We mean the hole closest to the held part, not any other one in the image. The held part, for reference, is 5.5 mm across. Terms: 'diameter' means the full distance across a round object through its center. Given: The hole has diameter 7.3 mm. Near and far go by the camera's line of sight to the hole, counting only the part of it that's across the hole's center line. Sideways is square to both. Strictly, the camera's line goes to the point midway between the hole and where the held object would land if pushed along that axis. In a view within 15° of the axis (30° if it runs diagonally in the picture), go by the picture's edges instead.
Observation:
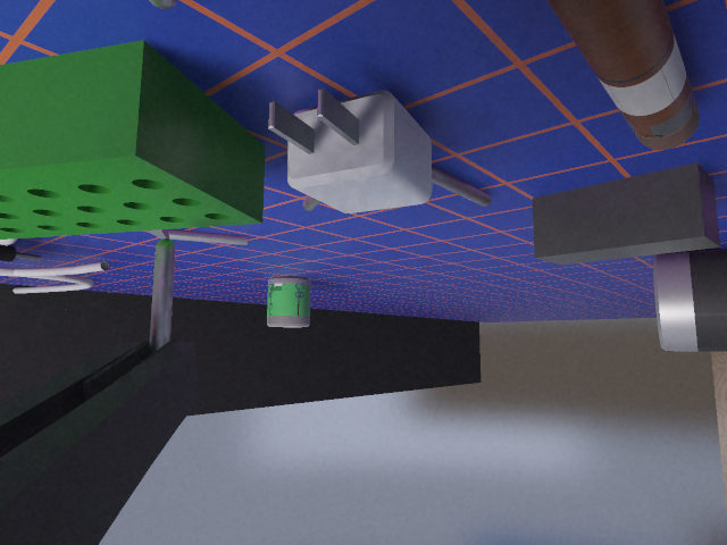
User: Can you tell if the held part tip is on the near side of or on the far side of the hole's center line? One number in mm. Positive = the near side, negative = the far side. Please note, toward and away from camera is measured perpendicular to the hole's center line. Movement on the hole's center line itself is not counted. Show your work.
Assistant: Leading end at (166, 238), hole at (172, 219)
Gap along the axis ≈ 6.4 mm
Pushed straight in, it lands at (167, 217)
Its miss has a component of 1.8 px to the near side
Scale that way ≈ 0.79 px/mm
Offset = 1.8 / 0.79 = 2.3 mm
Answer: 2.3
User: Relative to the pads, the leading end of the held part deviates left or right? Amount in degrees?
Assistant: 0 degrees
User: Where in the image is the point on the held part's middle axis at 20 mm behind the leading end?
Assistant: (162, 307)
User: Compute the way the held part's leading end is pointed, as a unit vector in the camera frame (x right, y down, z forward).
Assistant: [0.00, -0.99, 0.15]
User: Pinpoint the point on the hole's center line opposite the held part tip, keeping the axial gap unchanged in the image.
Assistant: (171, 240)
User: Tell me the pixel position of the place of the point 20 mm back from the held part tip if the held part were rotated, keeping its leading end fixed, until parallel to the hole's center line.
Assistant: (162, 307)
